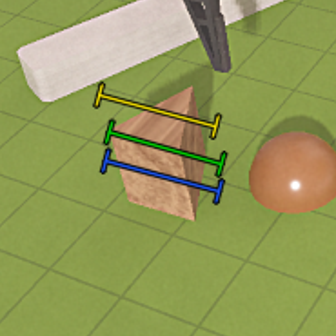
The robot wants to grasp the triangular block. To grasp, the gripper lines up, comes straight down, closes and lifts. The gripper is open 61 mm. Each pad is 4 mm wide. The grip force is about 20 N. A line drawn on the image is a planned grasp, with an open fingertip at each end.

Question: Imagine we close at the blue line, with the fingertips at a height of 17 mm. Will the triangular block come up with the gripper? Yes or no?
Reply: Yes
